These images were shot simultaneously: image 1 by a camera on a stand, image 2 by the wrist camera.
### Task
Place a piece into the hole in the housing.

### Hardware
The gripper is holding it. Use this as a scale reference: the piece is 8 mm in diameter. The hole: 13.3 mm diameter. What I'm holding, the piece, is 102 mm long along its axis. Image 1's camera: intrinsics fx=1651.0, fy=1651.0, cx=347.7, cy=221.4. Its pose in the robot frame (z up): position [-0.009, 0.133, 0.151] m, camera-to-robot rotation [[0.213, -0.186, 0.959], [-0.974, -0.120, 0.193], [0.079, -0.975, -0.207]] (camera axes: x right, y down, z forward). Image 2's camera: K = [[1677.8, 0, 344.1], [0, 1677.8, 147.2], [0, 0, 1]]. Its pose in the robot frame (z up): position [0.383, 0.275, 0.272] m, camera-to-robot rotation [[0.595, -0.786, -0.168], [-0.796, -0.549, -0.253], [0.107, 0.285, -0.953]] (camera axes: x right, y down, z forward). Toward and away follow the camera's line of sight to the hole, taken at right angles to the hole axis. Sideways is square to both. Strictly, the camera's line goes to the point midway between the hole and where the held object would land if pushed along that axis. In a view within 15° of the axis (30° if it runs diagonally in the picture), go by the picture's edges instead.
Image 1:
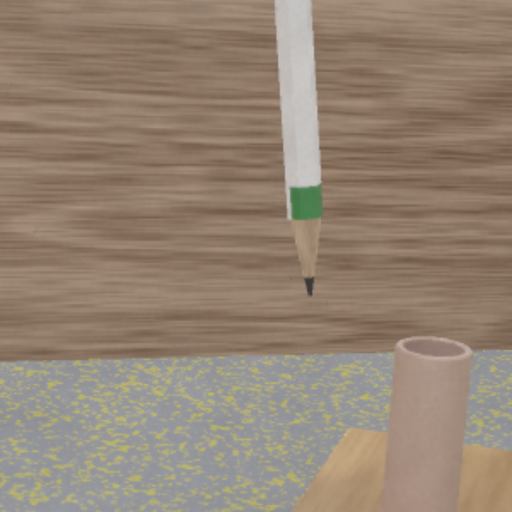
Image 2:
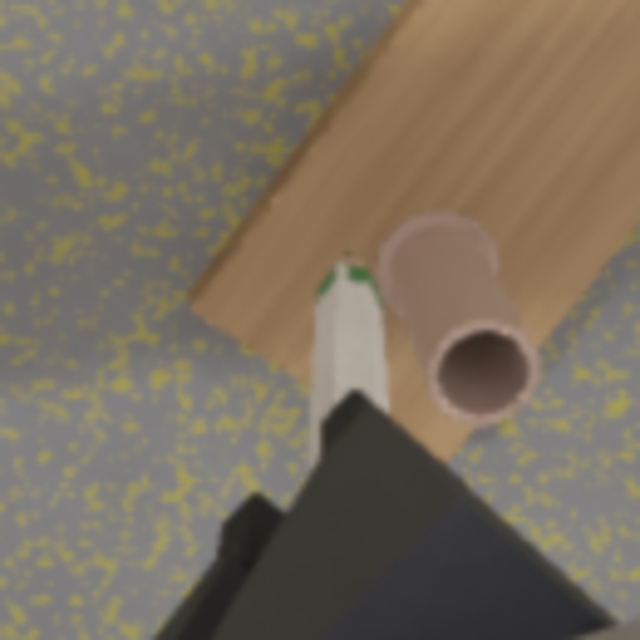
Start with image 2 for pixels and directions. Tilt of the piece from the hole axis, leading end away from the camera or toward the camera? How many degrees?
Away, 6.7°

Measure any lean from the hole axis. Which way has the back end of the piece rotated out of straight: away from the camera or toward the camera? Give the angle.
Toward the camera, 6.7°

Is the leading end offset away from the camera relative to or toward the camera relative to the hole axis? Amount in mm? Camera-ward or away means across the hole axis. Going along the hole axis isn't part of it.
Toward, 27 mm

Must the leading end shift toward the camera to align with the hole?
No
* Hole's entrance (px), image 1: (434, 347)
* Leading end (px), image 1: (310, 295)
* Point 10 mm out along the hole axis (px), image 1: (438, 302)
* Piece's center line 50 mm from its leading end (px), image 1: (296, 68)
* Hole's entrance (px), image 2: (484, 373)
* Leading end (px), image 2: (348, 254)
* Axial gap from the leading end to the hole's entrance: 6 mm
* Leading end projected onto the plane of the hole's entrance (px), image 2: (343, 238)
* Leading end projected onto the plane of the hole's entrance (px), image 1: (308, 323)
